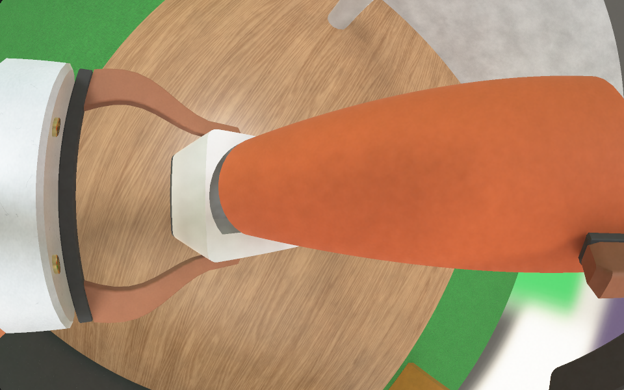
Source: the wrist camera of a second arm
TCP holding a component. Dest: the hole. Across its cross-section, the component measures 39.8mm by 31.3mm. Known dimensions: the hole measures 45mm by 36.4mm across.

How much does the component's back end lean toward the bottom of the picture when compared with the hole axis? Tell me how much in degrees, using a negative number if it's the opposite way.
-1
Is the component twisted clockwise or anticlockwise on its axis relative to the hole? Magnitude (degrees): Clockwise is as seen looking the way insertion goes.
anticlockwise, 27 degrees
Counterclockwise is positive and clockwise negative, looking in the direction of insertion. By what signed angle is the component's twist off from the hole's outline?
+27°
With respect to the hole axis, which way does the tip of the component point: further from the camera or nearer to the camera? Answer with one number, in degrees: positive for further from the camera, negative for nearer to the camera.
0
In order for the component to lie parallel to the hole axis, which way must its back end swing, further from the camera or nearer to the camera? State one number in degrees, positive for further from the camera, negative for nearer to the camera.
0
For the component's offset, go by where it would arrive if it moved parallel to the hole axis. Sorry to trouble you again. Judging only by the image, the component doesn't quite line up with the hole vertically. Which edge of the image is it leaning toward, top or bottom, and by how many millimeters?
Top, 3 mm
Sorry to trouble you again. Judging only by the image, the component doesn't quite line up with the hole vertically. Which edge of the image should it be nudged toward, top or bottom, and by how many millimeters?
Bottom, 3 mm
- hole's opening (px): [261, 195]
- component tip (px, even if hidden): [262, 187]
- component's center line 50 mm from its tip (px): [380, 181]
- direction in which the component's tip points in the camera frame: [-0.75, 0.01, 0.66]
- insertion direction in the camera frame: [-0.75, 0.00, 0.66]
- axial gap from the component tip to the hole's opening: 1 mm
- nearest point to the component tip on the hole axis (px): [262, 195]
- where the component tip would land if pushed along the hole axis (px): [260, 187]
